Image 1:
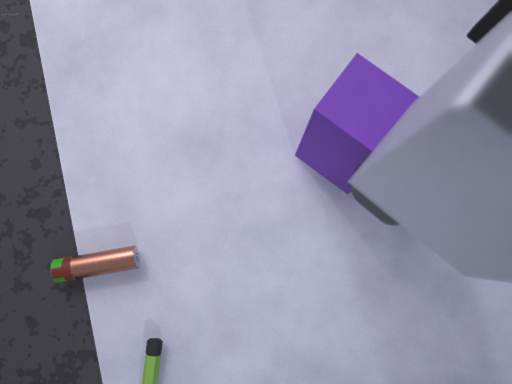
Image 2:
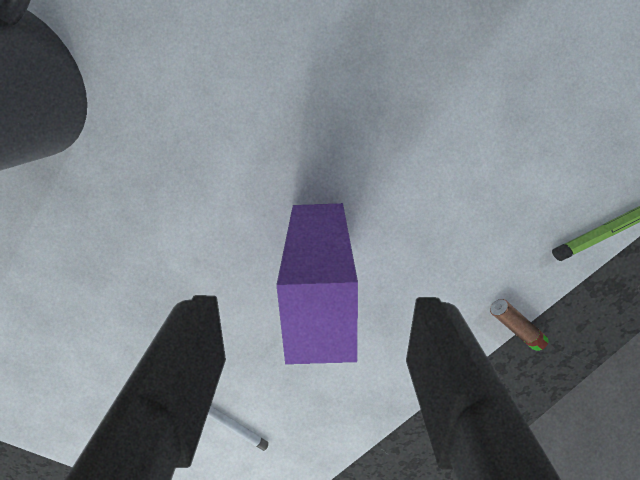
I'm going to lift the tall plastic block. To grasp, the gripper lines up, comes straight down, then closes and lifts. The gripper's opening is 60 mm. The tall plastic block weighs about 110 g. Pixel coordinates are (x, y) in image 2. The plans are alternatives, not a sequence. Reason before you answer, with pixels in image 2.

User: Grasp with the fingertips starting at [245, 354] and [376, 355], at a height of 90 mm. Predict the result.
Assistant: Way in: clear.
The fingers overlap it by 4 mm from their tips.
Width at the pads: 32 mm
Once gripped, the pads press on it head-on.
Weight: about 110 g
Center of mass: [319, 269], 16 mm horizontally from the middle of where it's gripped
The pads can hold that.
Answer: It's held firmly, and lifts cleanly.

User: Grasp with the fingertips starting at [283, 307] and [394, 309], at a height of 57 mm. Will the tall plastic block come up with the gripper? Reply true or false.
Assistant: Way in: clear.
The fingers overlap it by 37 mm from their tips.
Width at the pads: 32 mm
Once gripped, the pads press on it head-on.
Weight: about 110 g
Center of mass: [319, 269], 17 mm horizontally from the middle of where it's gripped
The pads can hold that.
Answer: true

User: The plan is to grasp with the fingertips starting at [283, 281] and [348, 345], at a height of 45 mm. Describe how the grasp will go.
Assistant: Way in: a finger hits the tall plastic block at [294, 325].
Answer: A finger hits the tall plastic block on the way in.
